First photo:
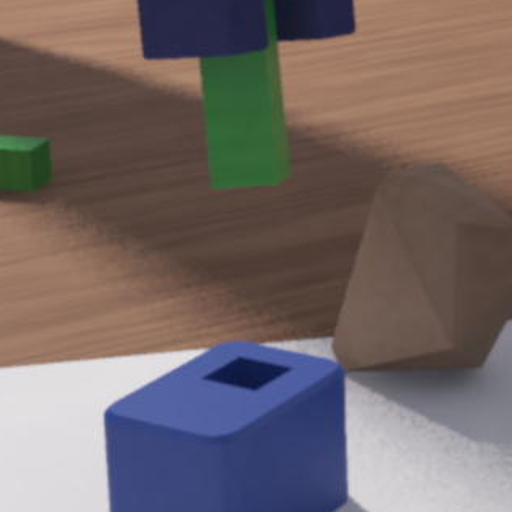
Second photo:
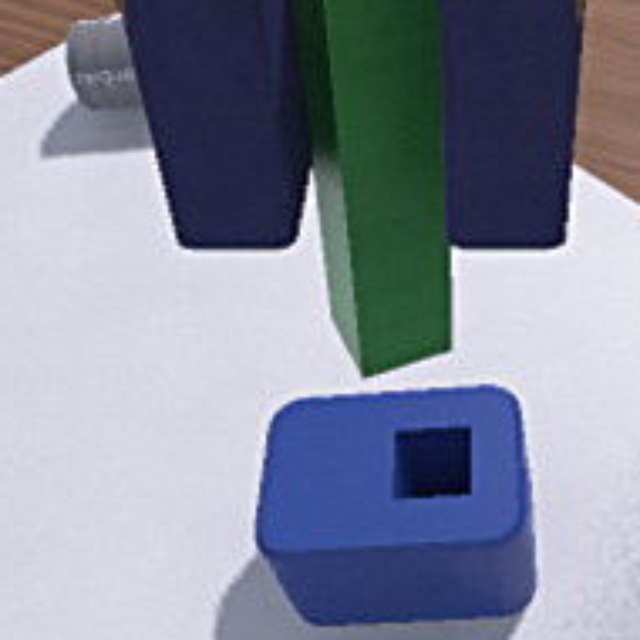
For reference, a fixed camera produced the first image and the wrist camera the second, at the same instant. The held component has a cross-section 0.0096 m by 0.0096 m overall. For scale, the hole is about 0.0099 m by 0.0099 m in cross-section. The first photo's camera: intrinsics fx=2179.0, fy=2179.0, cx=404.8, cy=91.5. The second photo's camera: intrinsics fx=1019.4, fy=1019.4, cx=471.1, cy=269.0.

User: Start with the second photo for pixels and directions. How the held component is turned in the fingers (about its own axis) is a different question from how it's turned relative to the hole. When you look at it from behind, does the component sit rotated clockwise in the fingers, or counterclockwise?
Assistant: counterclockwise
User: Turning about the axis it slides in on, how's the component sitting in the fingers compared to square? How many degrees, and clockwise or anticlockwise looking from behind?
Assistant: 24 degrees anticlockwise
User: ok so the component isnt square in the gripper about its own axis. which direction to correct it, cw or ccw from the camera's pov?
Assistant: cw
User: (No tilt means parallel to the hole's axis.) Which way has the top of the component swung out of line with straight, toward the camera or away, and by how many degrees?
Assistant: Away from the camera, 6°
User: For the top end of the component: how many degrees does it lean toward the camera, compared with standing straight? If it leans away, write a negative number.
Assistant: -6°
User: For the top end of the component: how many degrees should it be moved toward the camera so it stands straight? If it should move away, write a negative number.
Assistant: +6°
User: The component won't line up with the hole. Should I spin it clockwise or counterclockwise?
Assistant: Spin it 24° clockwise.
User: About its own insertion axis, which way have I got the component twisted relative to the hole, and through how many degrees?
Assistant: Counterclockwise, through 24 degrees.
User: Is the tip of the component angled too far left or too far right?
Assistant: Too far left
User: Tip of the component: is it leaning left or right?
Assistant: Left.
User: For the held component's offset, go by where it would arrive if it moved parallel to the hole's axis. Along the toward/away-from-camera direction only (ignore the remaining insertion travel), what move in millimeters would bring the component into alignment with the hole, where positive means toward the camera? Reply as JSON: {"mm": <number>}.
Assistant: {"mm": -2}
